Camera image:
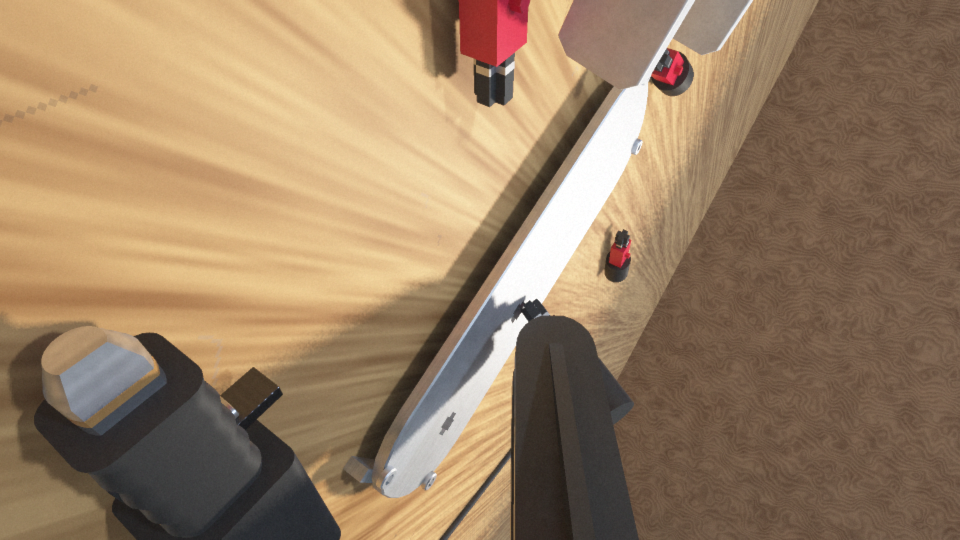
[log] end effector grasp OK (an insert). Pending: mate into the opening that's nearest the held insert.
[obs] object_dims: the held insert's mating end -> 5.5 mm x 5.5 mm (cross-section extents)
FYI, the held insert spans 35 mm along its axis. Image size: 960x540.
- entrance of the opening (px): [517, 312]
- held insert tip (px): [529, 305]
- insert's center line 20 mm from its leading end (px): [573, 365]
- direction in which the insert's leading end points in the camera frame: [-0.47, -0.68, 0.56]
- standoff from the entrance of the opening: 1 mm
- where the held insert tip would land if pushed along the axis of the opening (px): [525, 303]
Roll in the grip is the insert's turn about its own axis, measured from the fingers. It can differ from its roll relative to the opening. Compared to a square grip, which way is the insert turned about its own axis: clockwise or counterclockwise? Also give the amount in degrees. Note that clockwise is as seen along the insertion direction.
28 deg counterclockwise
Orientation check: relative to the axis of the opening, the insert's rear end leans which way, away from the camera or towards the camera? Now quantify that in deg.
15 deg towards
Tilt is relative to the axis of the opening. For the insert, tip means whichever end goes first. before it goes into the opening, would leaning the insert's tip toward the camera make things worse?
no
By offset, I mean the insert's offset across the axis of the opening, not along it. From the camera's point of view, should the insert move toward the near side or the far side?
Toward the near side.
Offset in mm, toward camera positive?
-2 mm
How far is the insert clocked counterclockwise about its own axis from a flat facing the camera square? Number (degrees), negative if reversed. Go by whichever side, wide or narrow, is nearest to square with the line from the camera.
4
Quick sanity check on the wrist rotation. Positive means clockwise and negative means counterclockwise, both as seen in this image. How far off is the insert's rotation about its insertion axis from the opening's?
-8°
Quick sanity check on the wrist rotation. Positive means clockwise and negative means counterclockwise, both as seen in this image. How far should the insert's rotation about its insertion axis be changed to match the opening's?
8°
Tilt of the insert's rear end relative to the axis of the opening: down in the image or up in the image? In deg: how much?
22 deg down
